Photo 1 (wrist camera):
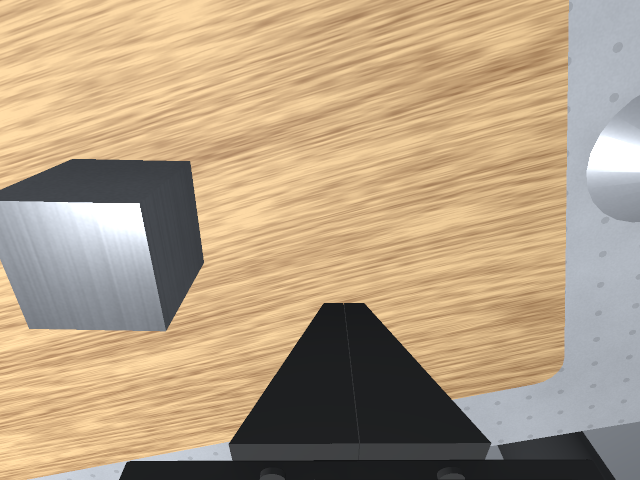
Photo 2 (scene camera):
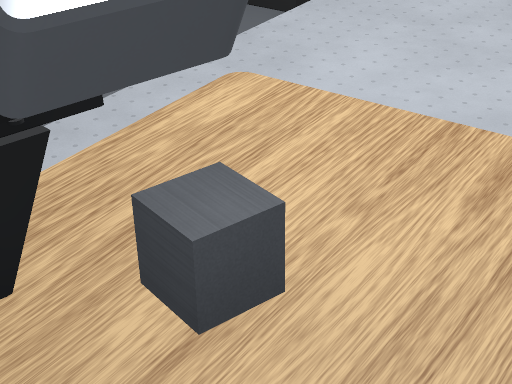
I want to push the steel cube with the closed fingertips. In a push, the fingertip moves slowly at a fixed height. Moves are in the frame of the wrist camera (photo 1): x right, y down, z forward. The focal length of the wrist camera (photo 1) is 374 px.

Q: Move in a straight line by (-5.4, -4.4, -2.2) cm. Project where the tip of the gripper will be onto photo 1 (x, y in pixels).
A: (161, 172)

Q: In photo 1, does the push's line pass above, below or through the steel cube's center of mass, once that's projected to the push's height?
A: Above it

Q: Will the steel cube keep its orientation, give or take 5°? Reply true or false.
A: false

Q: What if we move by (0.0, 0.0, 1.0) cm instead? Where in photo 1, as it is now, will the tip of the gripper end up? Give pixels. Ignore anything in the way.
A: (341, 305)
